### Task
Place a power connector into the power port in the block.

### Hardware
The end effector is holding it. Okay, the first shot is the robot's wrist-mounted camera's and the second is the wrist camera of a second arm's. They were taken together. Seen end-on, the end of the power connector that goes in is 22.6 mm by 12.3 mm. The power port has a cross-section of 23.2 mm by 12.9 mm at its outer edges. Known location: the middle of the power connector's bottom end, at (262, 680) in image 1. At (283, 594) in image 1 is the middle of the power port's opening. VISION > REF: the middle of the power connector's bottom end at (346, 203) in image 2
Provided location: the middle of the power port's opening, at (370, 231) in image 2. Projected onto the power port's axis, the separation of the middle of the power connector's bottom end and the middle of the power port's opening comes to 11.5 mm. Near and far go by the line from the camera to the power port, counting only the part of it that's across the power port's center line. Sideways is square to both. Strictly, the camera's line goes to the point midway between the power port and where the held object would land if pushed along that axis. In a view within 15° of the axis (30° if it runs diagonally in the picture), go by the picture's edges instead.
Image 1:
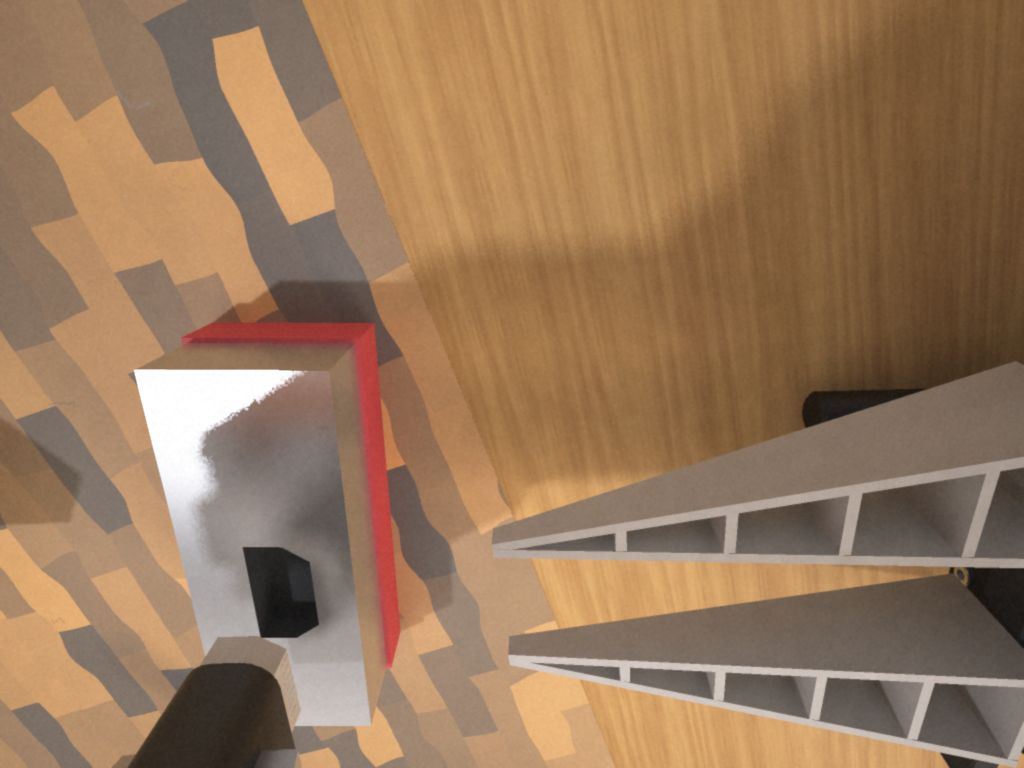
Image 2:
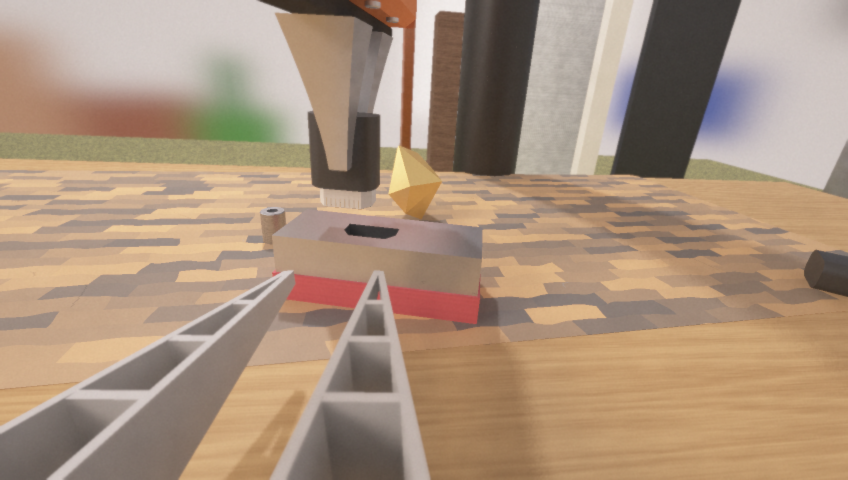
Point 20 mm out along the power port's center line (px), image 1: (238, 675)
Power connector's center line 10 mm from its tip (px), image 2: (346, 181)
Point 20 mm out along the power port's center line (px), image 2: (370, 187)
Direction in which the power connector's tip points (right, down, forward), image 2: [-0.06, 0.92, 0.38]
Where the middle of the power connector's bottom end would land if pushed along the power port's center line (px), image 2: (347, 228)
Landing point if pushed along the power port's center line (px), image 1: (285, 635)
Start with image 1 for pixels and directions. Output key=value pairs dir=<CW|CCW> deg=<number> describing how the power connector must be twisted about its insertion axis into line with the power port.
dir=CW deg=2
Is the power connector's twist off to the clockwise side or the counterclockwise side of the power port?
counterclockwise
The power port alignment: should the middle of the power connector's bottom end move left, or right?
Left
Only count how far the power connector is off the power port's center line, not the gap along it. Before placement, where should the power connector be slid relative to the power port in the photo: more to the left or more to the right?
It should be slid more to the left.
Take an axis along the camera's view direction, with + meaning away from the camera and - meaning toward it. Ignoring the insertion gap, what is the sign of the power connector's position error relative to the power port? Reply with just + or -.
+
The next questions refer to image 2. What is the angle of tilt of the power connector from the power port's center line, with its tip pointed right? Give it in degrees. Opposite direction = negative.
0
